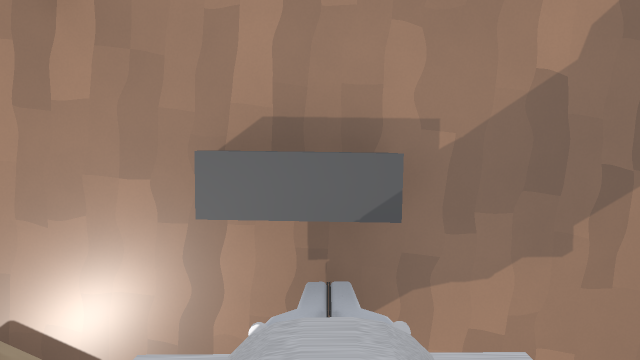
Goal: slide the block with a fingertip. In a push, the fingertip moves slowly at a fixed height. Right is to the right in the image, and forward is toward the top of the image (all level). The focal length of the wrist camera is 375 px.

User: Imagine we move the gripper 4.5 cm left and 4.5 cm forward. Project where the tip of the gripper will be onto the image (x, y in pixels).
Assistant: [207, 194]

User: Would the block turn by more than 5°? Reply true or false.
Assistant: true

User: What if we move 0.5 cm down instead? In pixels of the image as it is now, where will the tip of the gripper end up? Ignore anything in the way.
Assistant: [328, 305]
